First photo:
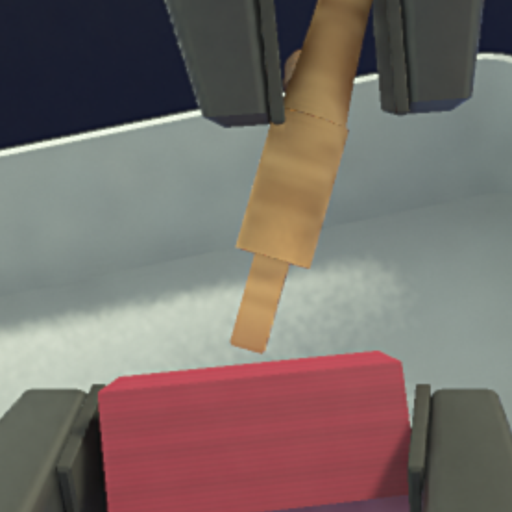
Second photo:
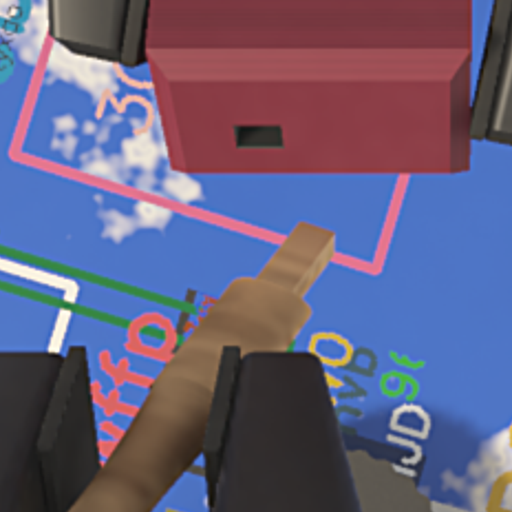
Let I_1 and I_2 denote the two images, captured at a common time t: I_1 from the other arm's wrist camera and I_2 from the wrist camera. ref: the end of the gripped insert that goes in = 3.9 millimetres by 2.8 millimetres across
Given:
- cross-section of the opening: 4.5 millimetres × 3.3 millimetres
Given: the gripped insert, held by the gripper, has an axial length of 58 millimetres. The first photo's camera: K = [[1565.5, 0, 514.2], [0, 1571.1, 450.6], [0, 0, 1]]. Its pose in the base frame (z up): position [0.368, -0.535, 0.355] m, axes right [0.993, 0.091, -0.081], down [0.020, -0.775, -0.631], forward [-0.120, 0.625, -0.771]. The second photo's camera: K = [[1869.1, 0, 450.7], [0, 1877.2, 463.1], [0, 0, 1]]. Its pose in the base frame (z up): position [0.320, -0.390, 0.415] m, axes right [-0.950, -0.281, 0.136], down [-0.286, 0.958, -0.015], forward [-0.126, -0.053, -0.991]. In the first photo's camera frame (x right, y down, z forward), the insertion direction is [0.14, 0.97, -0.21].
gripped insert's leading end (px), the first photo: (246,349)
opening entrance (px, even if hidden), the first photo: (303,379)
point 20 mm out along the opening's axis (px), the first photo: (282,207)
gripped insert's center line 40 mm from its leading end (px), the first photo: (343,9)
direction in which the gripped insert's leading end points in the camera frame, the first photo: [-0.28, 0.96, 0.02]
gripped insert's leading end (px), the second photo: (318,236)
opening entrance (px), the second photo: (258,136)
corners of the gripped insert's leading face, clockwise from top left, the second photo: (303,221), (334,231), (333,251), (302,240)
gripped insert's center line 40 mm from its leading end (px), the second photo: (121,497)
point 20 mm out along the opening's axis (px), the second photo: (247,307)
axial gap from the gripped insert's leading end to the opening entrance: 6 mm
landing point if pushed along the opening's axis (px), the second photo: (320,185)
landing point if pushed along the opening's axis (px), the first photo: (252,403)
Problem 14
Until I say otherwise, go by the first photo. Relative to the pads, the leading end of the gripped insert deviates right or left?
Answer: left
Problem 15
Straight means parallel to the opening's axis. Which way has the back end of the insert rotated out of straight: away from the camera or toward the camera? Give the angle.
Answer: Toward the camera, 17.0°
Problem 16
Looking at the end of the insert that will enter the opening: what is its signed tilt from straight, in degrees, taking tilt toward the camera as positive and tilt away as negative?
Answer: -17.0°
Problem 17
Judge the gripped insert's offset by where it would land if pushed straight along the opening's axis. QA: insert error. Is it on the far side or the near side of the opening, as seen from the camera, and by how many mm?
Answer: Far side, 8 mm
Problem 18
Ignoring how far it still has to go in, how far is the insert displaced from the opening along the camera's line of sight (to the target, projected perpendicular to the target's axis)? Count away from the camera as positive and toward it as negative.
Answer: +8 mm
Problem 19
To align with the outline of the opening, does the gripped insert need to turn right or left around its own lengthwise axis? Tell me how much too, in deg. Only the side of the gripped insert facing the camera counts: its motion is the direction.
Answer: right, 1.7°
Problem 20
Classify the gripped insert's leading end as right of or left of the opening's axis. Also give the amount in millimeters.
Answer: left, 6 mm
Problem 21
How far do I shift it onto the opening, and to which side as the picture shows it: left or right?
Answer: 6 mm to the right
